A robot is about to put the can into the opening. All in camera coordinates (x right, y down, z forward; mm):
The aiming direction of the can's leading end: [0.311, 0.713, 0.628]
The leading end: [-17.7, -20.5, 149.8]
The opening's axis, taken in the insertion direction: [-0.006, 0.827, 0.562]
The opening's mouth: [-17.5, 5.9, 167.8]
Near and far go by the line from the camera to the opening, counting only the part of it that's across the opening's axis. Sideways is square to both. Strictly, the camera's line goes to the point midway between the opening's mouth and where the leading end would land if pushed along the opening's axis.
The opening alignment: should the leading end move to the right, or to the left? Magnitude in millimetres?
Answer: 0 mm
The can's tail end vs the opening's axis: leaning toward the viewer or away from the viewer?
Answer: toward
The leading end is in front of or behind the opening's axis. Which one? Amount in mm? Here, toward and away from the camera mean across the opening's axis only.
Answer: 0 mm
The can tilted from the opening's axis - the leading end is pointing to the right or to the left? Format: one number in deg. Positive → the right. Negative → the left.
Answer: 19
